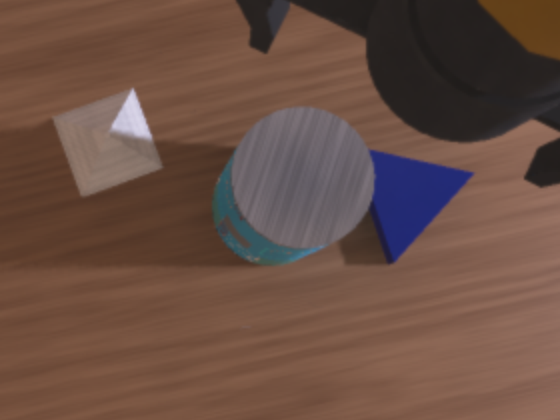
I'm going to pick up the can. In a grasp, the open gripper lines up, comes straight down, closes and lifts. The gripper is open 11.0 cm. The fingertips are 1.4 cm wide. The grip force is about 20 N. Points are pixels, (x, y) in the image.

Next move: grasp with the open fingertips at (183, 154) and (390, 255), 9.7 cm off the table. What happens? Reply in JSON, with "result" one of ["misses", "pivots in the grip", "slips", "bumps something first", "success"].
{"result": "success"}
